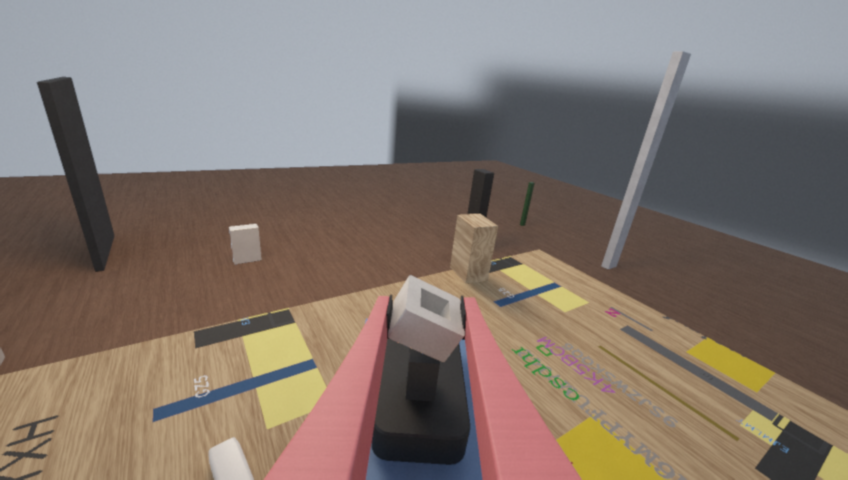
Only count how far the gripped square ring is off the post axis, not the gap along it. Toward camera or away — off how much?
5 mm away from the camera.

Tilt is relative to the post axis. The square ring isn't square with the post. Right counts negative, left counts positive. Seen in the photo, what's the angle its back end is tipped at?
-23°

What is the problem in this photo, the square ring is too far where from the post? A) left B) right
A

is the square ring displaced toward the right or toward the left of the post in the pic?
toward the left
